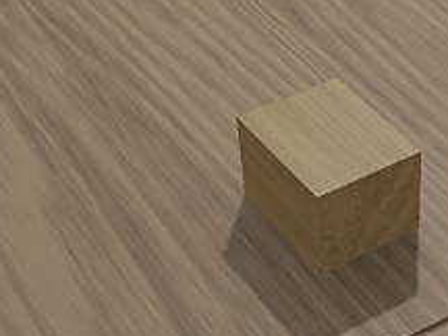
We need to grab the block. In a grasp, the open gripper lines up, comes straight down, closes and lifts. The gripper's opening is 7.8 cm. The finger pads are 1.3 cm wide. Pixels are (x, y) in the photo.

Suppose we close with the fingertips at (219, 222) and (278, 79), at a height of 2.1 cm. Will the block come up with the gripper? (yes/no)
no
